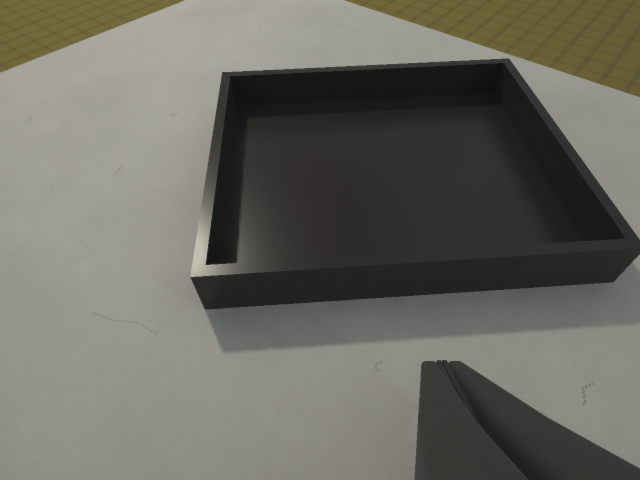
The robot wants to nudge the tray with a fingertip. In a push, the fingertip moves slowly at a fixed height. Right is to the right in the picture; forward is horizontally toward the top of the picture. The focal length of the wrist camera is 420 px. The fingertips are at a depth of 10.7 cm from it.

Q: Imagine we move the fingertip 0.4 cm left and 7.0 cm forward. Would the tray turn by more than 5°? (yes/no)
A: no

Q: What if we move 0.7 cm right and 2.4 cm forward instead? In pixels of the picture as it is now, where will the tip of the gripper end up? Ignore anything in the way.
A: (449, 307)

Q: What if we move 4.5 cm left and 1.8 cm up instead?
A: (250, 361)

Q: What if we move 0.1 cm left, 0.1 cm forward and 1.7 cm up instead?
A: (451, 355)
